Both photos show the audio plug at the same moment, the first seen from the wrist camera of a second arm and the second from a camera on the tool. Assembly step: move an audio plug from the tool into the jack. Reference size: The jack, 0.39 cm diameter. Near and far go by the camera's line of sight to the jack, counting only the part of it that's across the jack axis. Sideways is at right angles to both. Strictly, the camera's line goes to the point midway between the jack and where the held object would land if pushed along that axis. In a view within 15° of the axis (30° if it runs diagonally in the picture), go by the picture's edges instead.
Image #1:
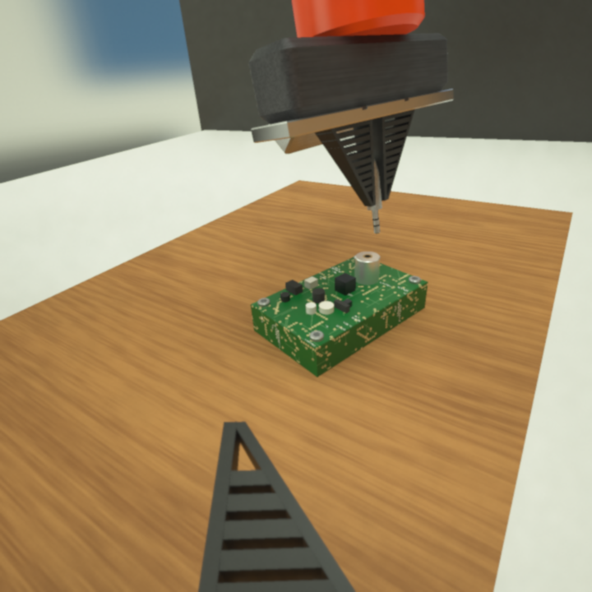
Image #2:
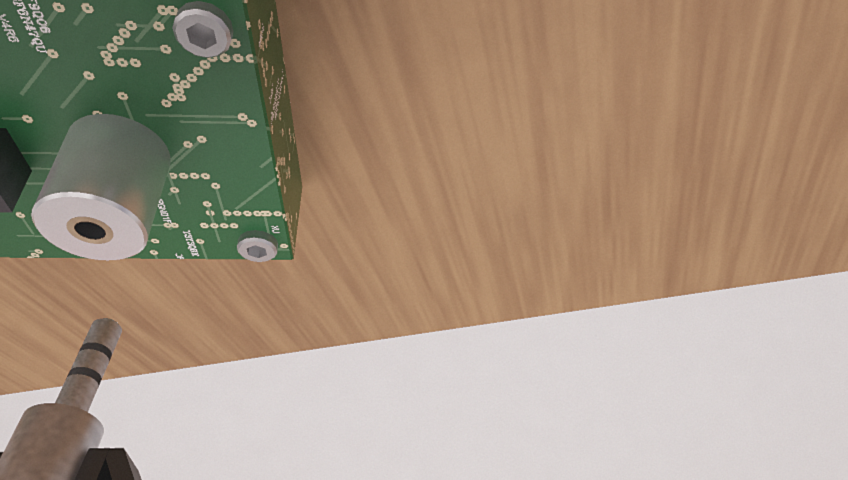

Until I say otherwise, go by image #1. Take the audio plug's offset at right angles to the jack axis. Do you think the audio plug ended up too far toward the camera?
No

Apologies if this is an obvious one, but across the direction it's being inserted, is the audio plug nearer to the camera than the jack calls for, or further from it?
further

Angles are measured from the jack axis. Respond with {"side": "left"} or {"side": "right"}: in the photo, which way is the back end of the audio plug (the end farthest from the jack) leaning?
{"side": "left"}

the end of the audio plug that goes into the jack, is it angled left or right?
right

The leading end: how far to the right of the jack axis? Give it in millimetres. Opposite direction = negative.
4.9

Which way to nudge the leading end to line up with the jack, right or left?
Left

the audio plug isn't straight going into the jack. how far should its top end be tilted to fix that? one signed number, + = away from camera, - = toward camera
-6°

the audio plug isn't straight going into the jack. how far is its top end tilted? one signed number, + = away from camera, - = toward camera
+6°

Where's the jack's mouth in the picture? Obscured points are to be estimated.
(367, 256)

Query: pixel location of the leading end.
(377, 233)

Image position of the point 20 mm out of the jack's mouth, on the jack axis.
(368, 223)

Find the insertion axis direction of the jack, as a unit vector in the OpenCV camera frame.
[0.06, 0.85, 0.52]

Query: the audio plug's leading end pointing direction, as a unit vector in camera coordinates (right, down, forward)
[0.18, 0.90, 0.40]

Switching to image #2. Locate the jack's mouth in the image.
(90, 230)

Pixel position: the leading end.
(108, 324)

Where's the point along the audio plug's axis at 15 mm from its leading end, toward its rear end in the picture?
(60, 433)

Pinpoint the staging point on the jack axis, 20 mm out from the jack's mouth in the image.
(39, 367)

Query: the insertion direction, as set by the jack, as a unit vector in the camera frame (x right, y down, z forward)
[-0.02, -0.79, 0.62]

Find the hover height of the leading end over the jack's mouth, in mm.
13.2

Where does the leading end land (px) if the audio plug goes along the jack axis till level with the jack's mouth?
(135, 239)

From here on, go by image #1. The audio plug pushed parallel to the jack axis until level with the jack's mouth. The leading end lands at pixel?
(376, 254)
